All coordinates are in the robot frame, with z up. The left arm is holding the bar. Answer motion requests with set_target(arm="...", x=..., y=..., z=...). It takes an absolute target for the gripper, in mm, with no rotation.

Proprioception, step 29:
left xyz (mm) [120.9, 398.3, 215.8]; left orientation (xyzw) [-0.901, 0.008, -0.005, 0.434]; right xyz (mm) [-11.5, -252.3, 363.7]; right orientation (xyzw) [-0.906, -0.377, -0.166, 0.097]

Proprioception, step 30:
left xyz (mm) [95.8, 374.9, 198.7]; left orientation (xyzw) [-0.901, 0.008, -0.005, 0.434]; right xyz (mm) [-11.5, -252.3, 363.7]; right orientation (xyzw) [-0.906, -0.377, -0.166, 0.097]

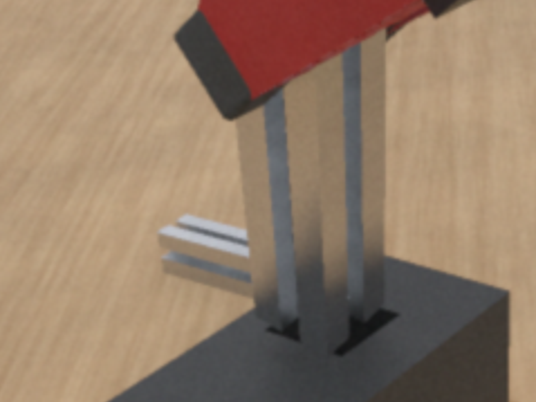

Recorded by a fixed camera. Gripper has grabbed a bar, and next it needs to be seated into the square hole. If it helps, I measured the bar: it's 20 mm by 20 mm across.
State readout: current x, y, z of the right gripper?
[-11.5, -252.3, 363.7]
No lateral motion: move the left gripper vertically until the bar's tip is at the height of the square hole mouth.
set_target(arm="left", x=95.8, y=374.9, z=194.1)
